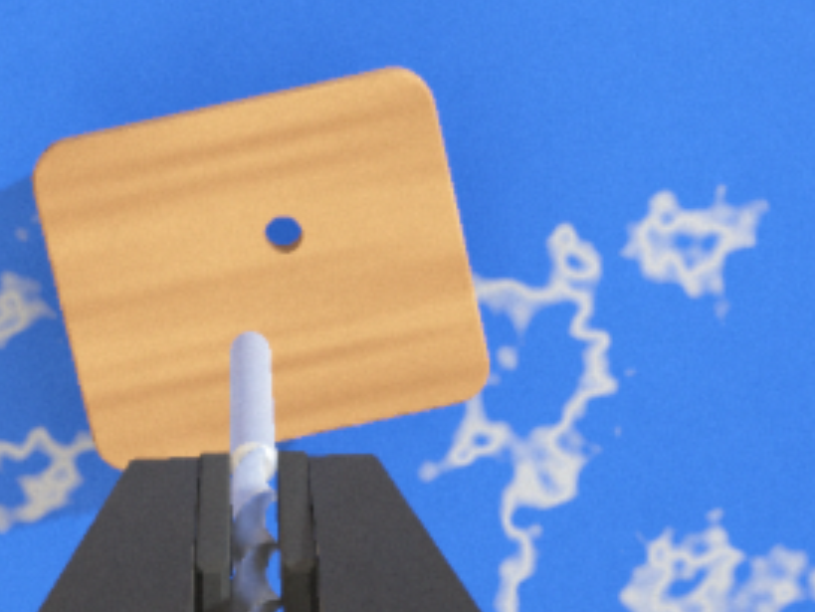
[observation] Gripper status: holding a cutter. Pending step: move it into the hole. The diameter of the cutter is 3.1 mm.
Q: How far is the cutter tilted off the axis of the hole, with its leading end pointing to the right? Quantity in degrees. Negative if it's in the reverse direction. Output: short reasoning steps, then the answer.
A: Leading end at [250, 349]
30 mm back along its center line: [253, 492]
If it were straight, that would be at [253, 492]
The difference has a component of 0.3 px to the right
At about 15.72 px/mm, that's 0.3 / 15.72 = 0.0 mm
Its back end leans asin(0.0 / 30) = 0° that way
Final answer: 0

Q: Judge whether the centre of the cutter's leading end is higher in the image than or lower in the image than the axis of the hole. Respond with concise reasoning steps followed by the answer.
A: Leading end at [250, 349], hole at [283, 234]
Gap along the axis ≈ 48.4 mm
Pushed straight in, it lands at [246, 209]
Its miss has a component of 25.2 px toward the top of the picture
Scale that way ≈ 9.29 px/mm
Offset = 25.2 / 9.29 = 2.7 mm
Final answer: Higher

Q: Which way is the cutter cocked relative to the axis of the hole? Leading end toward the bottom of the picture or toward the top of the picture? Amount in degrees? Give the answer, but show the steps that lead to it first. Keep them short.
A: Leading end at [250, 349]
30 mm back along its center line: [253, 492]
If it were straight, that would be at [253, 492]
The difference has a component of 0.2 px toward the bottom of the picture
At about 15.09 px/mm, that's 0.2 / 15.09 = 0.0 mm
Its back end leans asin(0.0 / 30) = 0° that way
Final answer: 0°

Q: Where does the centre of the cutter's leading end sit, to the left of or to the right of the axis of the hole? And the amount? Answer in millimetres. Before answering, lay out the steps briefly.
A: Leading end at [250, 349], hole at [283, 234]
Gap along the axis ≈ 48.4 mm
Pushed straight in, it lands at [246, 209]
Its miss has a component of 36.8 px to the left
Scale that way ≈ 9.5 px/mm
Offset = 36.8 / 9.5 = 3.9 mm
Final answer: Left, 3.9 mm

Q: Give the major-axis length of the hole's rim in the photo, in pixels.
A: 39 px

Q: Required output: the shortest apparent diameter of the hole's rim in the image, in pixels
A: 38 px

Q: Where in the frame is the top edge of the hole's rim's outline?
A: [283, 215]

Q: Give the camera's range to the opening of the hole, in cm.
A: 19.9 cm

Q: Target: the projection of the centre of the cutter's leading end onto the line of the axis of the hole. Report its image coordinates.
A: [298, 382]
